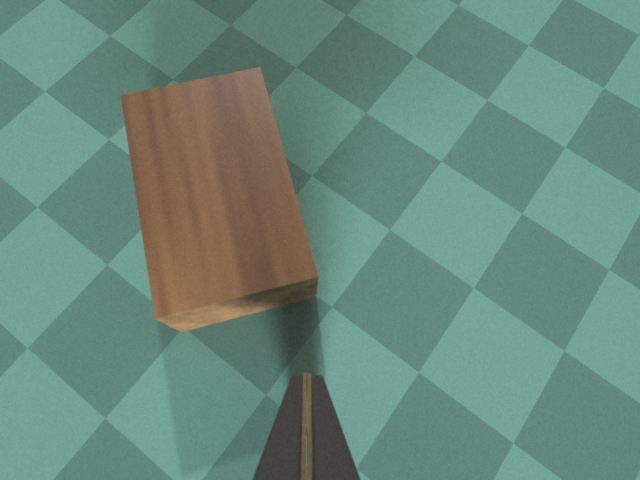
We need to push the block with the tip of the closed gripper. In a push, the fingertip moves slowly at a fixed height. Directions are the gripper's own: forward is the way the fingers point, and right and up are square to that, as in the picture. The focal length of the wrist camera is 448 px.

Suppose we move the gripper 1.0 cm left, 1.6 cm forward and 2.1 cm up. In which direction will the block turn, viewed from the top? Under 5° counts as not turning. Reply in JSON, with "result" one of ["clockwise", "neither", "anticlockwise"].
{"result": "neither"}
